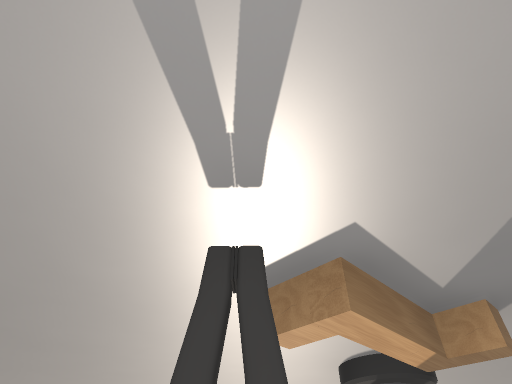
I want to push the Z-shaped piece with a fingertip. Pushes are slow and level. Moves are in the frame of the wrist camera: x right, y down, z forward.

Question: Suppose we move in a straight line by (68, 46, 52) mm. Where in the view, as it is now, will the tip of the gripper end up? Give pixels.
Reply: (362, 318)

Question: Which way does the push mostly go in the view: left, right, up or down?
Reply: right

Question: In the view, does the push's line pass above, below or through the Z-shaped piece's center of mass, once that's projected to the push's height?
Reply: Through it

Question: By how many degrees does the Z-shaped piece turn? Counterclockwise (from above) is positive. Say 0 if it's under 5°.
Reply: 0
